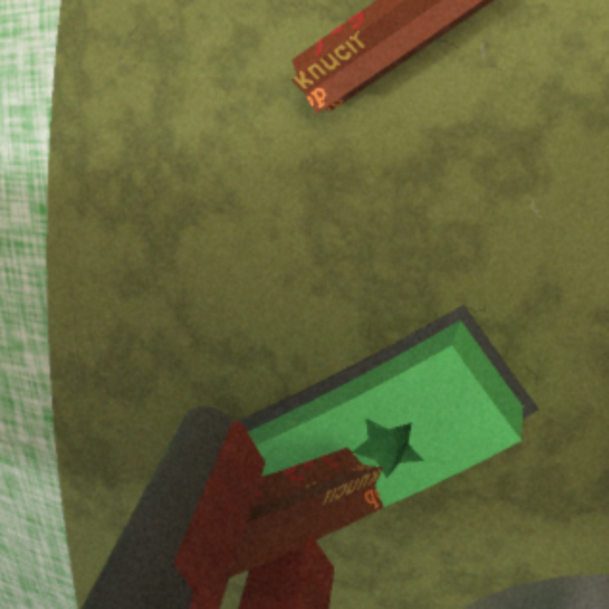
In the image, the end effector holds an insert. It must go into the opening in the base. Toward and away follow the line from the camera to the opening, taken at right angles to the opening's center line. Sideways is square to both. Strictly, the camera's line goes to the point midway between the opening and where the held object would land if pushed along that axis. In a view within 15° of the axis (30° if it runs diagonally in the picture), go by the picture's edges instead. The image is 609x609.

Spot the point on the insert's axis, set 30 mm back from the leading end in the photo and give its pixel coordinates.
(260,520)

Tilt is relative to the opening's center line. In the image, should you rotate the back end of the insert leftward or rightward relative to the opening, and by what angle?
Rightward, 24.3°

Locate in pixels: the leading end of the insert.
(357,481)

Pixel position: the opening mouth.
(387,447)

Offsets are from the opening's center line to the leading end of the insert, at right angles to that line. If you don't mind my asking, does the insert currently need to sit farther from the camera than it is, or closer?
closer

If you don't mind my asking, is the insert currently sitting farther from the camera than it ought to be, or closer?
farther

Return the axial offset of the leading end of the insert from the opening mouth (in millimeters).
12.7 mm

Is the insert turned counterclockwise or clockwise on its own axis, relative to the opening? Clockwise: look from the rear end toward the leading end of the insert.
Clockwise
